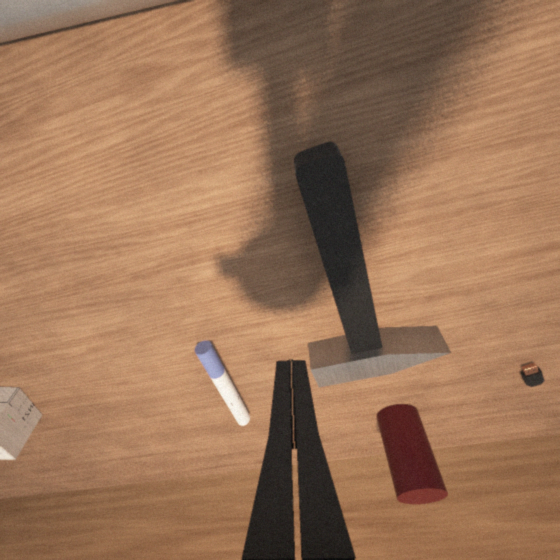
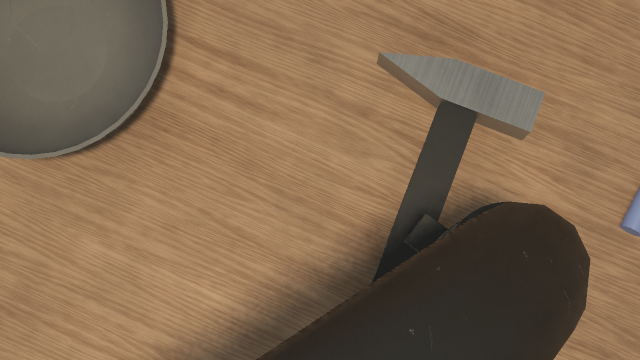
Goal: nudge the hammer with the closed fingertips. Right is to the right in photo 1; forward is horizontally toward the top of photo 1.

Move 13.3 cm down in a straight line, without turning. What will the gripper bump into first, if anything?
The table
